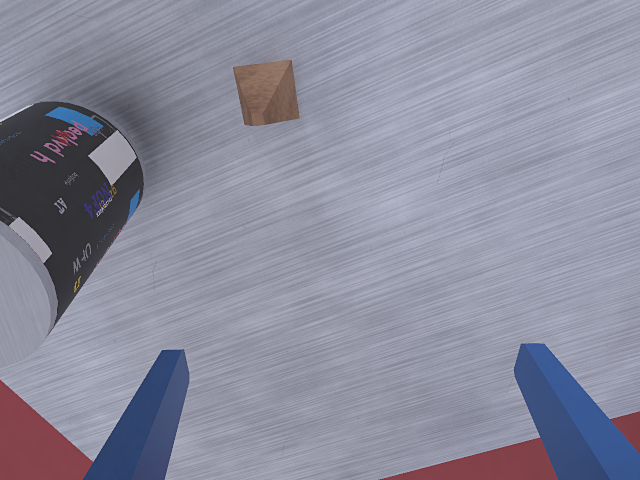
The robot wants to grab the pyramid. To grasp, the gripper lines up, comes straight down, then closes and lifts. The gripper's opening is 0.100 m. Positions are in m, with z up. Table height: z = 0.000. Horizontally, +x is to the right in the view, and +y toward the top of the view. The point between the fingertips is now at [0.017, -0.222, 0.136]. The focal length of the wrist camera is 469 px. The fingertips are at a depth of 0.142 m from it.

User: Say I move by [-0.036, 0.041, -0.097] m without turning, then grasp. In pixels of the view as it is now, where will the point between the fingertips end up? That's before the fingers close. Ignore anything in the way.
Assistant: [255, 128]

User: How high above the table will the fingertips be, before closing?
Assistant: 0.039 m

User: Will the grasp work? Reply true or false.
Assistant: true
